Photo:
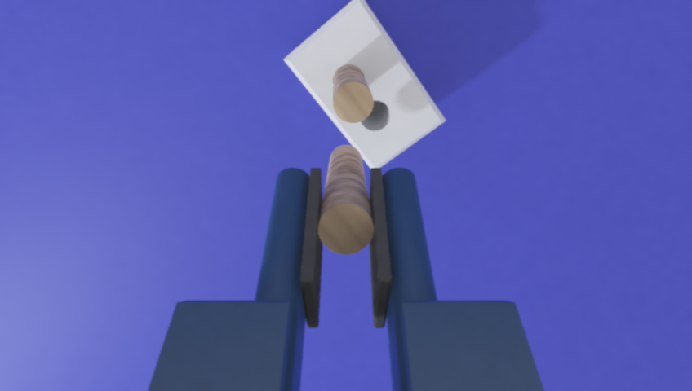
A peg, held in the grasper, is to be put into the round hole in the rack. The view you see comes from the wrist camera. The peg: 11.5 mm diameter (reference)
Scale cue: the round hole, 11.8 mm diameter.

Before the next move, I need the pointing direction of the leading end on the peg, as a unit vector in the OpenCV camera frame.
[0.00, -0.30, 0.95]

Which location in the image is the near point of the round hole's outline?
x=372, y=100

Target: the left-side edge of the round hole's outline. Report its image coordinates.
x=359, y=119

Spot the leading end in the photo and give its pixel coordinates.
x=345, y=160

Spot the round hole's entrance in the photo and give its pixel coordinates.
x=375, y=115

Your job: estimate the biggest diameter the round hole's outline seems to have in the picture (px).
31 px

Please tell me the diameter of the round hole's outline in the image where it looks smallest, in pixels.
30 px

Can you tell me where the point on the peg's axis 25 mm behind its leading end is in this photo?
x=345, y=179

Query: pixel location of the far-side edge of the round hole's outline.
x=377, y=130

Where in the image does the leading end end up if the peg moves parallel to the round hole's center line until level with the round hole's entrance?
x=344, y=146

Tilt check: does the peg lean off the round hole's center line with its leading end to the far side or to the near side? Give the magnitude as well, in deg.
far side, 7 degrees

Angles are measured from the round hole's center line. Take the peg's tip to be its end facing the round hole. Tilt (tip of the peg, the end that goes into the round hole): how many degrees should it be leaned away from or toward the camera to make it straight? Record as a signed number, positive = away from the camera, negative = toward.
-7°

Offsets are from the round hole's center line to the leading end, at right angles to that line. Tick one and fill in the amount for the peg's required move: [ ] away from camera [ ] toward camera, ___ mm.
Toward camera, 10 mm

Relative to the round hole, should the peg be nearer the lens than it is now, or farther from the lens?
Nearer
